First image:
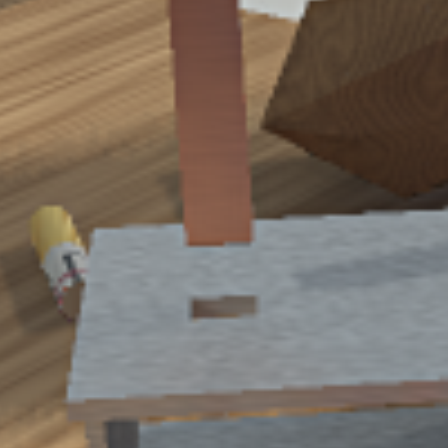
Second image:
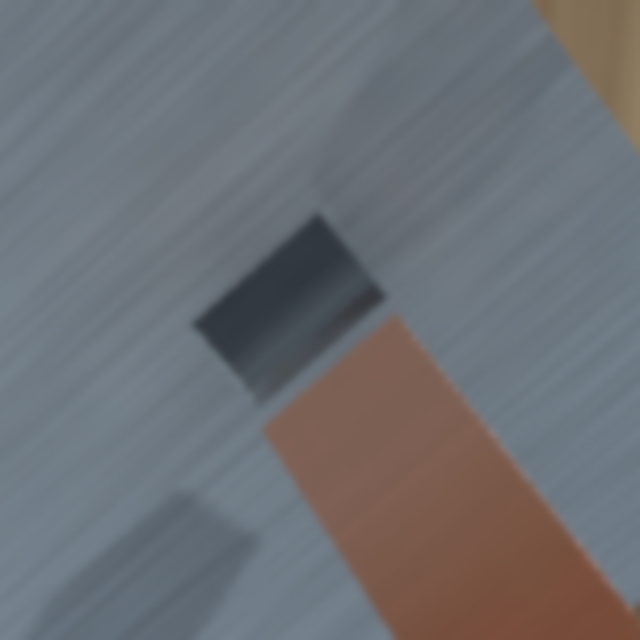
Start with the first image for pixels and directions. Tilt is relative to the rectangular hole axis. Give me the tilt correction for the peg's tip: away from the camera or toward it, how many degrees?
Away from the camera, 8°
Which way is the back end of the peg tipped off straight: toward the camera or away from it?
The back end is tipped away from the camera.
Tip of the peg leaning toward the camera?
Yes
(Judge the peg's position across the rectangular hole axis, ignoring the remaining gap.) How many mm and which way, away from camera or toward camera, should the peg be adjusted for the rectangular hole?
4.1 mm toward the camera.
